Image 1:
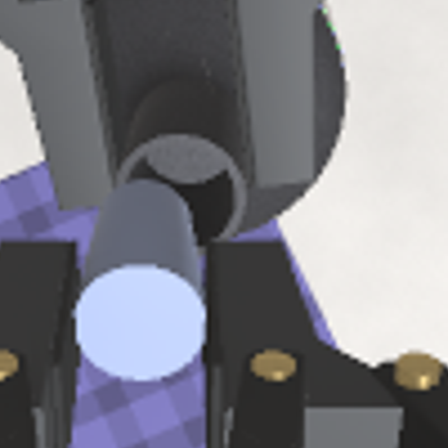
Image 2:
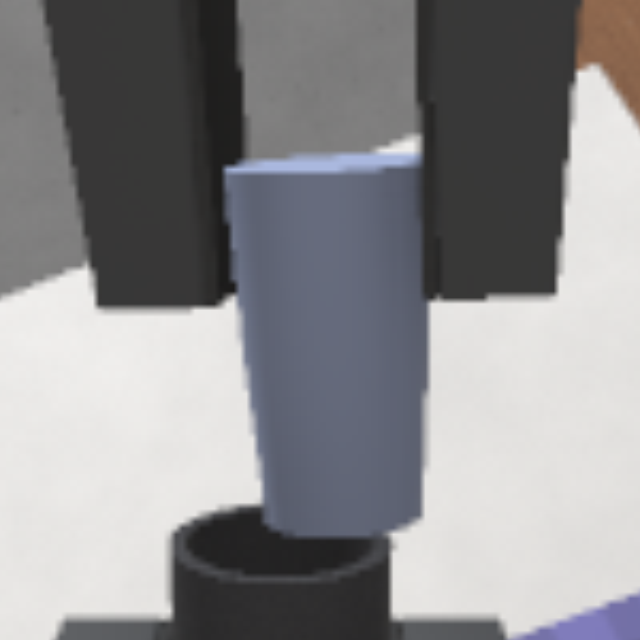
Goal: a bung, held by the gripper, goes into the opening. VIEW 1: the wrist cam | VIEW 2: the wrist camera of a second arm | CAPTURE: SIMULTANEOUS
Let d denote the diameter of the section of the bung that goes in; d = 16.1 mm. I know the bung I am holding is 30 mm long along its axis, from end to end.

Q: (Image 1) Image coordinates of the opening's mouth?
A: (179,198)
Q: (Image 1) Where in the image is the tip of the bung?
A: (143,223)
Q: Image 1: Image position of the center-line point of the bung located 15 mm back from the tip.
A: (142,269)
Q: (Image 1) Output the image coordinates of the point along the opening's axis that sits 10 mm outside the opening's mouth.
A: (175,224)
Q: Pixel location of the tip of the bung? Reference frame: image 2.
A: (344,516)
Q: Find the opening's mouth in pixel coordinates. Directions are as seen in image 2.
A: (280,541)
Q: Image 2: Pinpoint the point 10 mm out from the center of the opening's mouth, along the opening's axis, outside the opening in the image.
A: (279,431)
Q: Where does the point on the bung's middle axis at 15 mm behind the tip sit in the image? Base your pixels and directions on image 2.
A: (335,347)
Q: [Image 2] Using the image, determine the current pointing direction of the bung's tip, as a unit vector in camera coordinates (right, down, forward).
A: [0.06, 0.91, 0.41]
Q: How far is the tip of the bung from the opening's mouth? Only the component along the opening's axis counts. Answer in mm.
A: 1.4 mm
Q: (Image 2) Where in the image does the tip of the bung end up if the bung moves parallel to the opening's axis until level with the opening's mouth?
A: (344,530)
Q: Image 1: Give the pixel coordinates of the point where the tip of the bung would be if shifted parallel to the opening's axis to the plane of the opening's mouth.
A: (144,219)
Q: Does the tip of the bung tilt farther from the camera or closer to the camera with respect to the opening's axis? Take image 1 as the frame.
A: Closer
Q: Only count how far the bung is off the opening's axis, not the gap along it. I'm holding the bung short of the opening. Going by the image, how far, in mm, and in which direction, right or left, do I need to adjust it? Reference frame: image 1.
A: 4.6 mm, right
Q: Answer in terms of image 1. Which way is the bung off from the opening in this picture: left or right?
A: left
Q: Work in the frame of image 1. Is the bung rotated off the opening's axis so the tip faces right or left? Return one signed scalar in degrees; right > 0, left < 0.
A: -4
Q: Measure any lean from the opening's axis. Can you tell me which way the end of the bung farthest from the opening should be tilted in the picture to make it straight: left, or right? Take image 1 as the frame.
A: Left
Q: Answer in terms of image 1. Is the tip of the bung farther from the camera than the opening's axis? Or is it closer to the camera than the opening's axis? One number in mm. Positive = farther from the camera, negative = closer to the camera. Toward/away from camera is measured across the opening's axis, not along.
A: +4.3
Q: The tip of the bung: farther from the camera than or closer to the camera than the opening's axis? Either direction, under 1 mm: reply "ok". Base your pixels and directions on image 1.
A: Farther
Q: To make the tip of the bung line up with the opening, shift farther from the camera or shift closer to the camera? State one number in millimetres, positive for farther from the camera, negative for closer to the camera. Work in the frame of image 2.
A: -2.6
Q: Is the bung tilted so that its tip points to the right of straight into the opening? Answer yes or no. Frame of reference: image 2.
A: yes
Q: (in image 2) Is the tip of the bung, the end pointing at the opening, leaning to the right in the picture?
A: Yes
